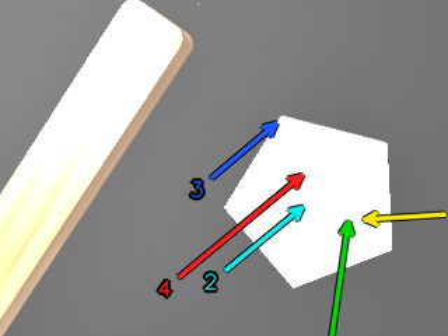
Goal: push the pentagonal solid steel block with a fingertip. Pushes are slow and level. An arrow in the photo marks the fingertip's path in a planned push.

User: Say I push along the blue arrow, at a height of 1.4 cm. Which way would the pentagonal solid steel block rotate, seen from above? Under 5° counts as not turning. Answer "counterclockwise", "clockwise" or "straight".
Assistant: clockwise
